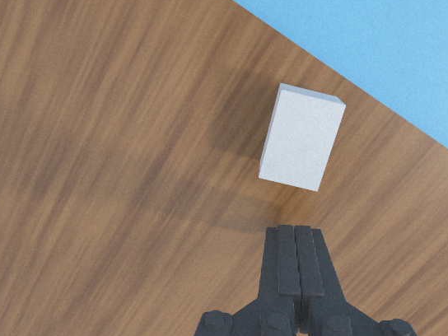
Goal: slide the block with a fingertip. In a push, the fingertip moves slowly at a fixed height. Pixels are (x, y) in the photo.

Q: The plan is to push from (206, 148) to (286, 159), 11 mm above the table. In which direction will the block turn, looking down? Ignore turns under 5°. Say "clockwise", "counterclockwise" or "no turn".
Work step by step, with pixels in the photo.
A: In the photo, it goes mostly right.
The center of mass is at (298, 136).
The push's line passes below the center of mass.
Pushing right, below the center of mass, turns it counterclockwise.
Answer: counterclockwise
